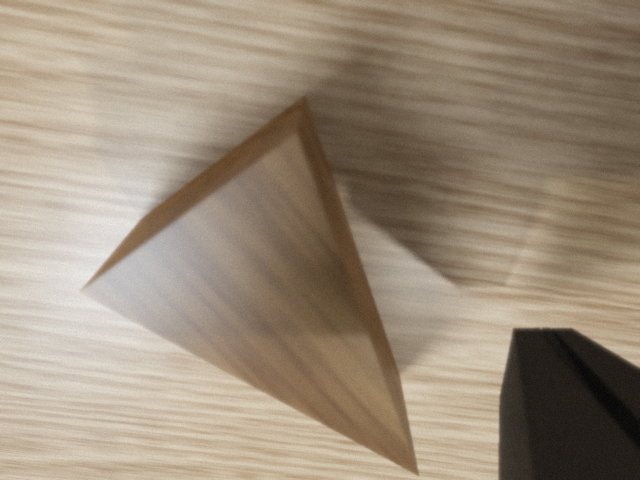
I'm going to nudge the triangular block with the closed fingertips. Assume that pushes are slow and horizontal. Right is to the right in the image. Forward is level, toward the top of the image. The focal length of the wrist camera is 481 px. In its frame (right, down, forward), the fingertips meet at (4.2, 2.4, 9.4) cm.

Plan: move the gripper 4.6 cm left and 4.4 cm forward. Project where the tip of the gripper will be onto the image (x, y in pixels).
(290, 139)

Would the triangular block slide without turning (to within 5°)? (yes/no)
no
